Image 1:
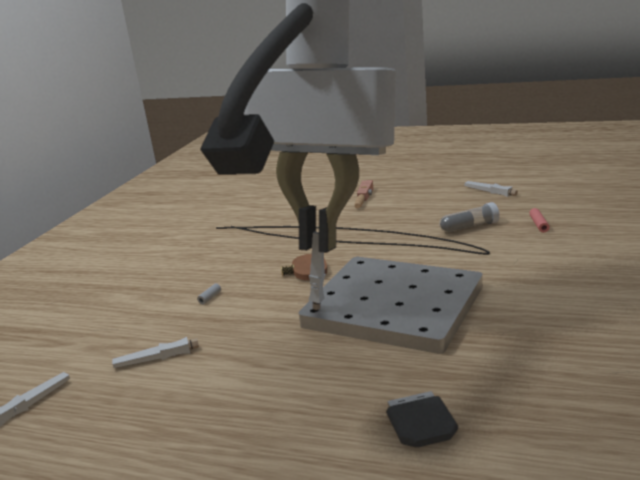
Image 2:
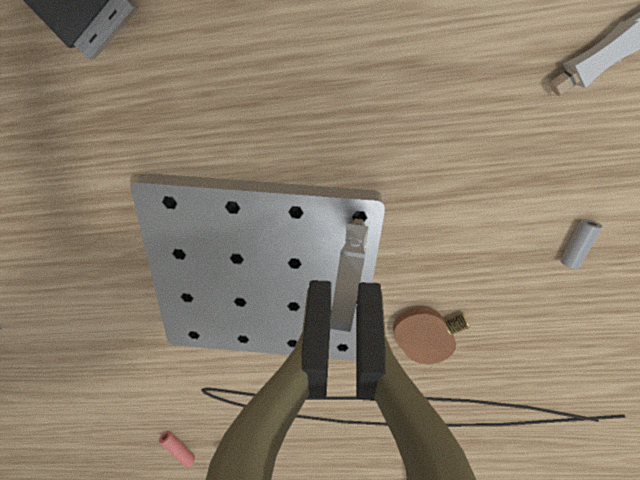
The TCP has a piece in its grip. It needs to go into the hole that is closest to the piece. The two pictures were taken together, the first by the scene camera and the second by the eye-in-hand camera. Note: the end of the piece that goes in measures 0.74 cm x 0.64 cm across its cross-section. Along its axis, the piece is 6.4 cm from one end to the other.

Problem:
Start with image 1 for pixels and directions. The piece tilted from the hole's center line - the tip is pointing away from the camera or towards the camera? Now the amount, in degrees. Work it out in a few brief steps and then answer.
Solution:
If it were straight, the piece would be seen about 61° from end-on
It's seen about 60° from end-on
Its back end leans 61 - 60 = 1° towards the camera, so its tip points away from the camera
Answer: away, 1 degree

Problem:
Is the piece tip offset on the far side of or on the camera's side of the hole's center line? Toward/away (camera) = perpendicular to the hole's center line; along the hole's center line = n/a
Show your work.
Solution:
Image 1: tip at [316, 307], hole at [314, 310]
Image 2: tip at [358, 224], hole at [359, 217]
Let g be the gap along the axis, d the offset away from image 1's camera, and s the offset to the right in image 1
s ≈ 2.2 mm
In image 1 it looks 2.2 mm out along the axis: 0.87 g + 0.49 d = 2.2
In image 2 it looks 3.5 mm out along the axis: 0.46 g + 0.83 d + 0.31 s = 3.5
Solving: g = 0.9 mm, d = 2.9 mm
Answer: far side

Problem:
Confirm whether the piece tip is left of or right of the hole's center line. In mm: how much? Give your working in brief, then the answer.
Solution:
Tip at [316, 307], hole at [314, 310]
Gap along the axis ≈ 0.8 mm
Pushed straight in, it lands at [316, 308]
Its miss has a component of 2.7 px right
Scale that way ≈ 1.27 px/mm
Offset = 2.7 / 1.27 = 2.1 mm
Answer: right, 2.1 mm

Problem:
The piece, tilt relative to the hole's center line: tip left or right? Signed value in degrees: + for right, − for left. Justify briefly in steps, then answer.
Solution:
Tip at [316, 307]
50 mm back along its center line: [317, 250]
If it were straight, that would be at [309, 250]
The difference has a component of 8.5 px right
At about 1.32 px/mm, that's 8.5 / 1.32 = 6.4 mm
Its back end leans asin(6.4 / 50) = 7° that way, so its tip points left
Answer: -7
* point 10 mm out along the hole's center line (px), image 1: [312, 299]
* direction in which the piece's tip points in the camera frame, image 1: [-0.02, 0.91, 0.41]
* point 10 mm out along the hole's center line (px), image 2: [360, 227]
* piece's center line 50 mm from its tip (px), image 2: [345, 296]
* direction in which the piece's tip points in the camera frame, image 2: [0.18, -0.55, 0.82]
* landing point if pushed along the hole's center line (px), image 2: [358, 224]

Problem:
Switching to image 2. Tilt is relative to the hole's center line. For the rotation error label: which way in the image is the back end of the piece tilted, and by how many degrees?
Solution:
Left, 7°
